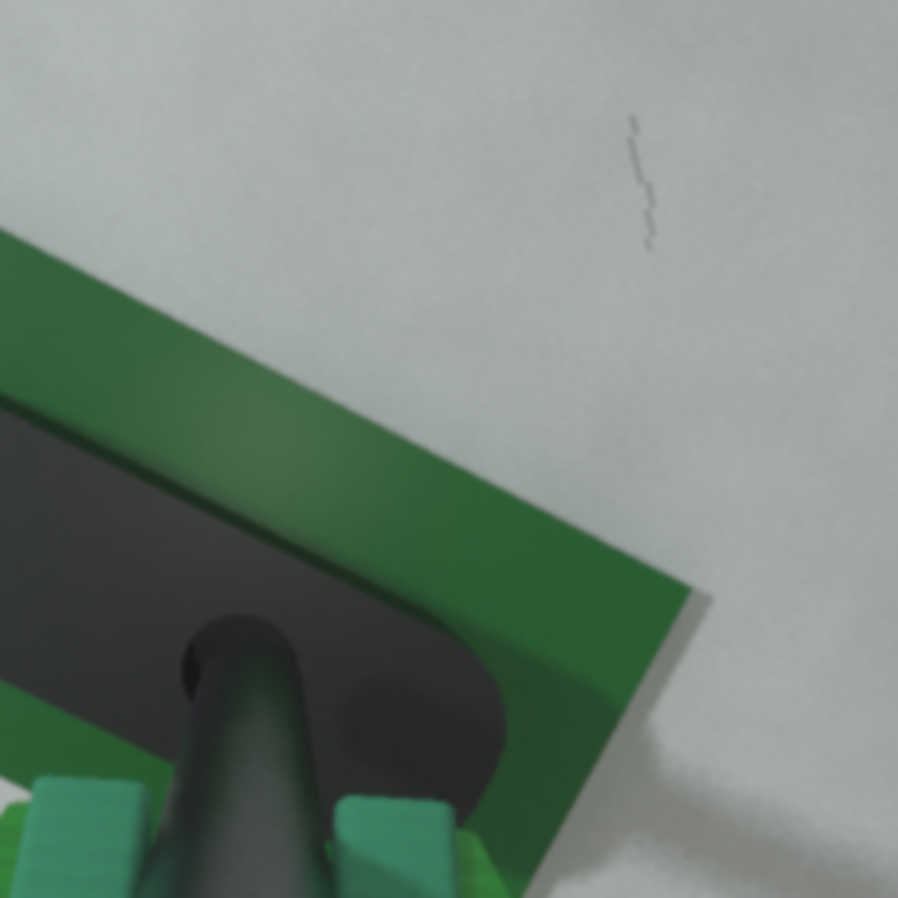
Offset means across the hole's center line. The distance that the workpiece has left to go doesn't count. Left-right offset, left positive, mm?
-1.3 mm
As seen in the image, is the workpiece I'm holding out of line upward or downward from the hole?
upward
